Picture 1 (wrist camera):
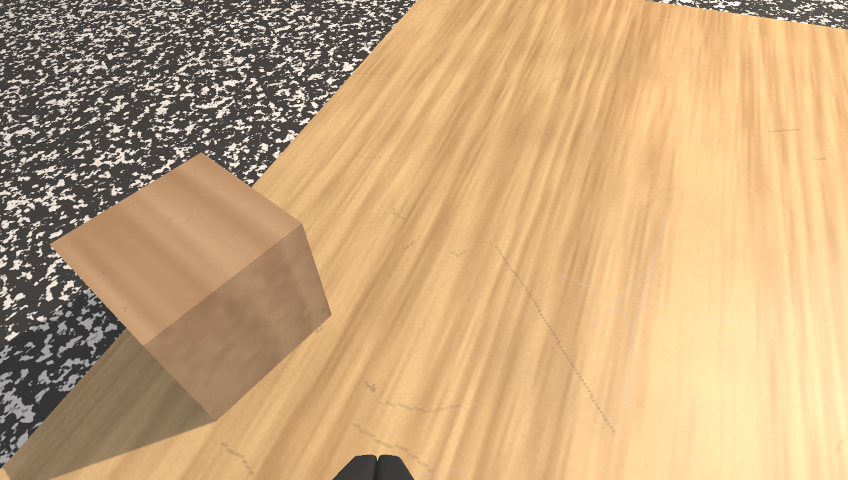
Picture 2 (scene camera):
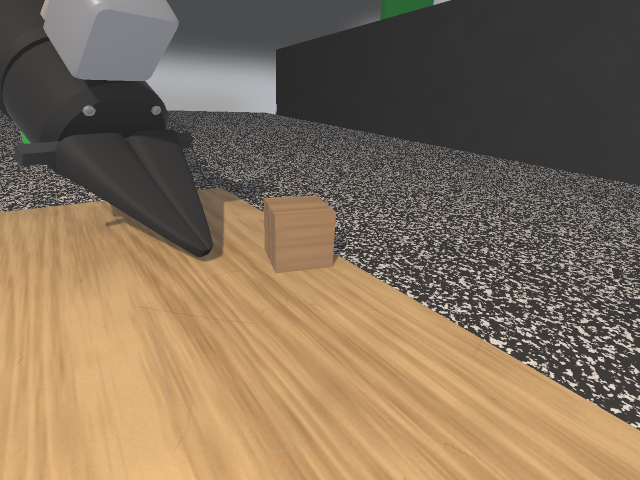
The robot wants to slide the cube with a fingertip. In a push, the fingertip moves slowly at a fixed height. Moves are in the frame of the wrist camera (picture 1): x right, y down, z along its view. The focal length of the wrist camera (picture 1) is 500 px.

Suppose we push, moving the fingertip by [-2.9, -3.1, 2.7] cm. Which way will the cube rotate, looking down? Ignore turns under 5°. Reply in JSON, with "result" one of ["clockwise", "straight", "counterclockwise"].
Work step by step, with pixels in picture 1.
The push goes from [378, 469] to [256, 268].
In picture 1, it goes mostly up.
The center of mass is at [208, 284]. Projected to the push's height, it's at [222, 306].
The push's line passes right of the center of mass.
Pushing up, right of the center of mass, turns it counterclockwise.
Answer: {"result": "counterclockwise"}

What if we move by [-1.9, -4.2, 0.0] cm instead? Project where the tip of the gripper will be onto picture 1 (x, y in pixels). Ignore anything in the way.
[260, 208]

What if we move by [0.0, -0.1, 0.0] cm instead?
[378, 463]
